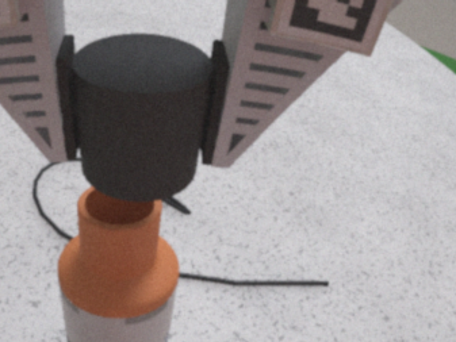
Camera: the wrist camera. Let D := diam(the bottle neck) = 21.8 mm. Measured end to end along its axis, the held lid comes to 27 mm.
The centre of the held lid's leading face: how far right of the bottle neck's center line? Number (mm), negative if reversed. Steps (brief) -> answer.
Lower end at (139, 163), bottle neck at (119, 202)
Gap along the axis ≈ 15.4 mm
Pushed straight on, it lands at (136, 214)
Its miss has a component of 17.1 px right
Scale that way ≈ 3.99 px/mm
Offset = 17.1 / 3.99 = 4.3 mm
=> 4.3
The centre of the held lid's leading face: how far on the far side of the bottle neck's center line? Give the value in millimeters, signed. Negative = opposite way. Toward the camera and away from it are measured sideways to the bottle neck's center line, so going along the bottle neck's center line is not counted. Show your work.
Lower end at (139, 163), bottle neck at (119, 202)
Gap along the axis ≈ 15.4 mm
Pushed straight on, it lands at (136, 214)
Its miss has a component of 11.3 px toward the camera
Scale that way ≈ 2.42 px/mm
Offset = 11.3 / 2.42 = 4.7 mm
=> -4.7
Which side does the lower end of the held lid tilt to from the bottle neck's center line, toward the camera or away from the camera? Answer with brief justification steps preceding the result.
Lower end at (139, 163)
20 mm back along its center line: (141, 91)
If it were straight, that would be at (143, 85)
The difference has a component of 4.8 px toward the camera
At about 1.89 px/mm, that's 4.8 / 1.89 = 2.5 mm
Its top leans asin(2.5 / 20) = 7° that way, so its lower end points away from the camera
=> Away
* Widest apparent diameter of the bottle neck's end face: 82 px
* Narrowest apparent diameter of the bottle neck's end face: 49 px
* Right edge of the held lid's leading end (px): (196, 166)
